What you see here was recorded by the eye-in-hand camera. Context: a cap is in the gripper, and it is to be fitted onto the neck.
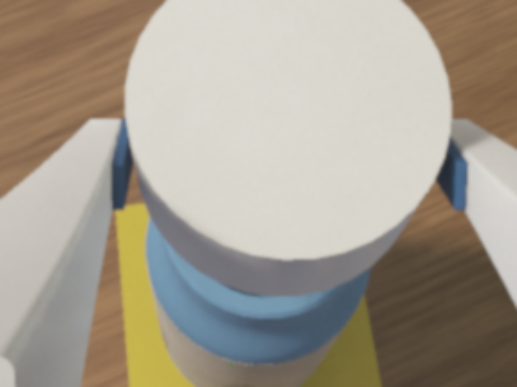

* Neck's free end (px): (264, 210)
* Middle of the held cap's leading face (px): (277, 152)
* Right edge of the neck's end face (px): (364, 231)
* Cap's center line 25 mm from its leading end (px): (287, 97)
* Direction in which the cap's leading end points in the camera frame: [0.00, 0.47, 0.88]
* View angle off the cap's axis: 19 deg
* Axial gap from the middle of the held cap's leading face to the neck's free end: 39.4 mm
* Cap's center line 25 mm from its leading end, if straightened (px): (287, 98)
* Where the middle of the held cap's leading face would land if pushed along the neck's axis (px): (265, 214)
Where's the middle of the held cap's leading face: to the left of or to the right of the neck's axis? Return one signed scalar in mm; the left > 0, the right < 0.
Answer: -0.2
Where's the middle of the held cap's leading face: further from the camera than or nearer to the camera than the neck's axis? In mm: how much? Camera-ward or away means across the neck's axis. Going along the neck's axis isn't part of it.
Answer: Nearer, 0.9 mm
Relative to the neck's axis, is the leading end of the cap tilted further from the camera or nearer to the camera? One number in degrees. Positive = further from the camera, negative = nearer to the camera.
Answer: 0
